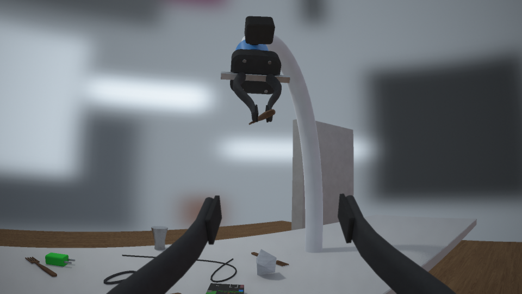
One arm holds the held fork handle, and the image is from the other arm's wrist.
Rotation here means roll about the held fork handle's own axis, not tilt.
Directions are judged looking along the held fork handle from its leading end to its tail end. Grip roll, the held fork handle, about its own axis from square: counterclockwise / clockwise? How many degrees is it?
counterclockwise, 23.5°
